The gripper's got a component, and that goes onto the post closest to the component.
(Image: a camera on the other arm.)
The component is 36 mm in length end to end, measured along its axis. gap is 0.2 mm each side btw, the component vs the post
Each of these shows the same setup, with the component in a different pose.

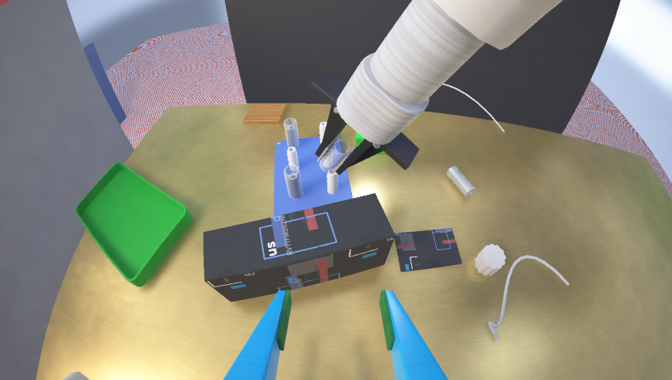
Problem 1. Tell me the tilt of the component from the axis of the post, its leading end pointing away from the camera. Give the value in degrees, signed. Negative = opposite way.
+17

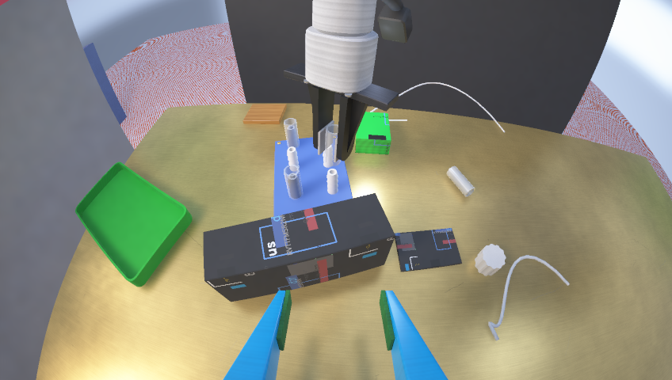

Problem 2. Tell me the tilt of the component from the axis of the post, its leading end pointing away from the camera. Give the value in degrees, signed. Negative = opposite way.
-3

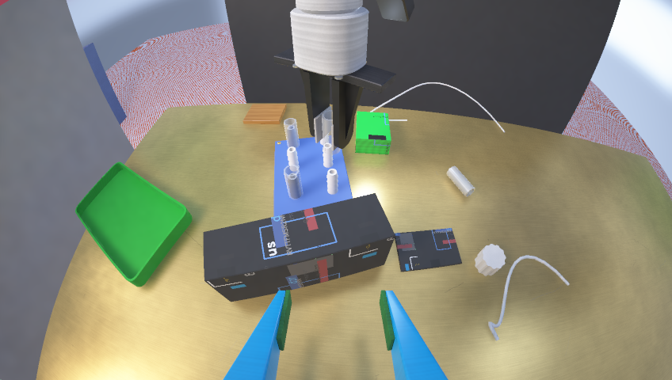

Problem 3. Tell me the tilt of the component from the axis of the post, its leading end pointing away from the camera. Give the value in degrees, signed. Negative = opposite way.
0

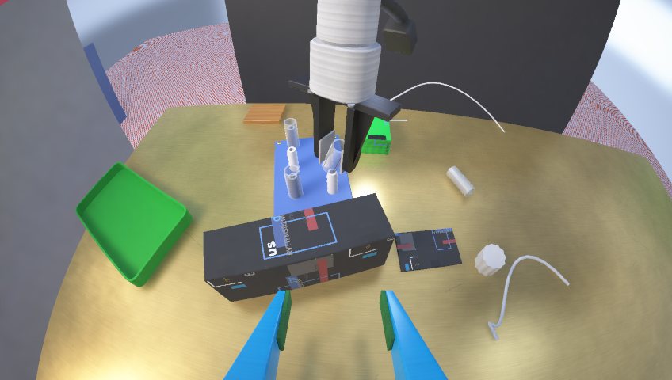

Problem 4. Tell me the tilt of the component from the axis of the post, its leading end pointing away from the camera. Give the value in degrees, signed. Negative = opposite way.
+14
